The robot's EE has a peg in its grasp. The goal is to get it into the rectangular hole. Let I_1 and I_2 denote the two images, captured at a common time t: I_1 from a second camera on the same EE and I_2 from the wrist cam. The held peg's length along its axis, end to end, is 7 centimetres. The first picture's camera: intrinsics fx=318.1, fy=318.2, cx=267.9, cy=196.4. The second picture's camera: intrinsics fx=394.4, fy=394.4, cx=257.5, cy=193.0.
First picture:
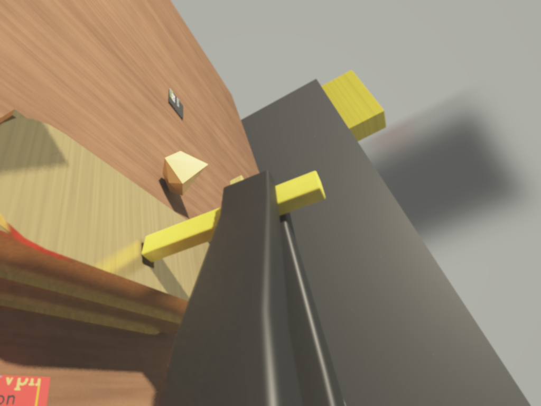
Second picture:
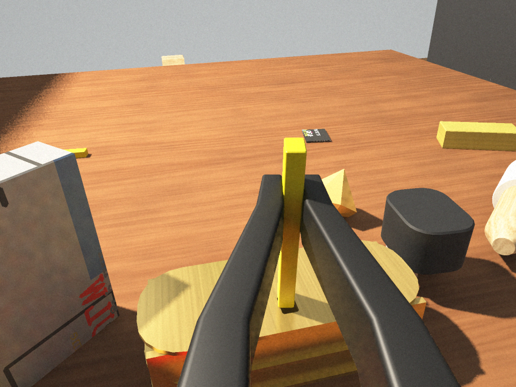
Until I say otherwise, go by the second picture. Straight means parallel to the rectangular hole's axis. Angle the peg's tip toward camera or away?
toward
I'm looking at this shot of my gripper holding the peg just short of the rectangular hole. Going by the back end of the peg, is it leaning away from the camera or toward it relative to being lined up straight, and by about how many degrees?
Toward the camera, 6°
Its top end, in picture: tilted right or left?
right
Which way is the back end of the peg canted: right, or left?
It's canted right.
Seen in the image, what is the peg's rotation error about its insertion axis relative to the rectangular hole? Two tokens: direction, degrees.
clockwise 13
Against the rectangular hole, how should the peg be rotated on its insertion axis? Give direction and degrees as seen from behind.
Anticlockwise 13°
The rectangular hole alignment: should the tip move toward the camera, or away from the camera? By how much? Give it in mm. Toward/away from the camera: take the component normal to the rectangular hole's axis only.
Toward, 2.1 mm
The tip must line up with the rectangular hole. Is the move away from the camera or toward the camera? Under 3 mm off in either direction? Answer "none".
none
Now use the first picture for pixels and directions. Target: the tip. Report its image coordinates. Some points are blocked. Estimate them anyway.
[148, 249]
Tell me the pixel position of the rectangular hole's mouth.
[147, 255]
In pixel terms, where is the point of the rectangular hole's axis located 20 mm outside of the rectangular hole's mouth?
[192, 233]
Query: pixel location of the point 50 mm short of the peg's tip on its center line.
[267, 204]
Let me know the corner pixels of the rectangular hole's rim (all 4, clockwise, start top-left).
[141, 241], [152, 247], [154, 269], [142, 263]
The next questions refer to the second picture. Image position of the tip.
[285, 298]
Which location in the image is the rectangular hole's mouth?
[287, 304]
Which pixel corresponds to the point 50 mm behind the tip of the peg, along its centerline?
[291, 198]
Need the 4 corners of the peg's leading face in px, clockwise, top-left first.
[277, 289], [292, 289], [294, 308], [278, 308]
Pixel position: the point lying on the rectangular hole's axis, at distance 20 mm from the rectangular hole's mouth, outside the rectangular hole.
[288, 264]
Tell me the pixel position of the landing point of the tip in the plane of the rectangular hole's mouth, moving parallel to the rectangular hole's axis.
[285, 300]
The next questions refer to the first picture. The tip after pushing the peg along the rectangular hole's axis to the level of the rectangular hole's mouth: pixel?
[147, 249]
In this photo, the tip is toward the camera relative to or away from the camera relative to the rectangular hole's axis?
Away
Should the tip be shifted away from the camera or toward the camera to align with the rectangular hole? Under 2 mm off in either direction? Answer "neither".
neither
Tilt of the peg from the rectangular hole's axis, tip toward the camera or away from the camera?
Away
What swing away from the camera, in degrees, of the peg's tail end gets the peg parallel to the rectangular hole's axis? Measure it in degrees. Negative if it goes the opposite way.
+4
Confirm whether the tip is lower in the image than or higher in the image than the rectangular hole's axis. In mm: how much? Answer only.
Higher, 2.0 mm
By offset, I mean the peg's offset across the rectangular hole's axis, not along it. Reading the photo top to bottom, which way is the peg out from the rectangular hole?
Toward the top
